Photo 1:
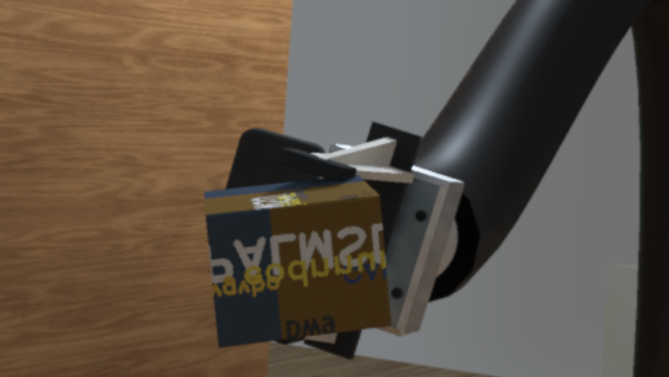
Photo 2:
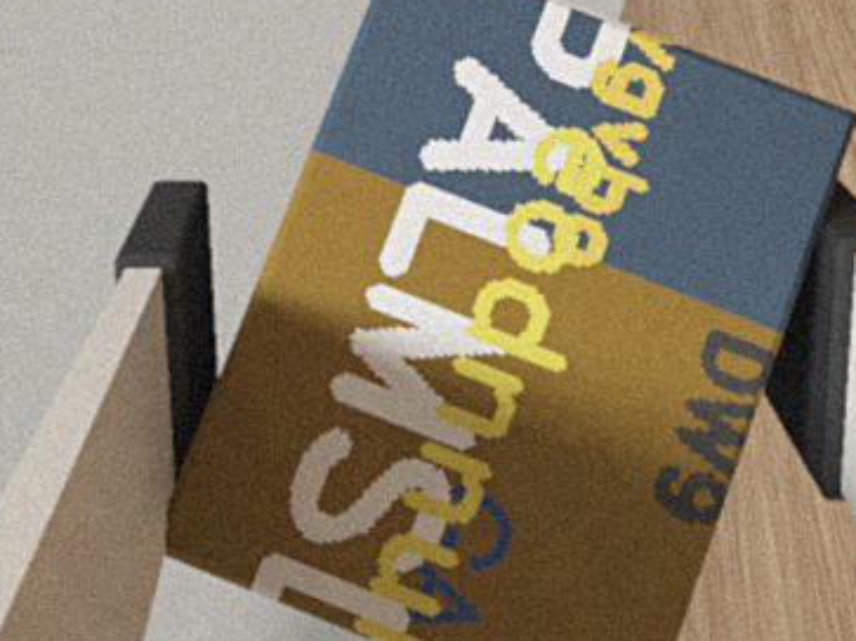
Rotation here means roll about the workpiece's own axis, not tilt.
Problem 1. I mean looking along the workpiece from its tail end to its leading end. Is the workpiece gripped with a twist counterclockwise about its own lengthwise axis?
No
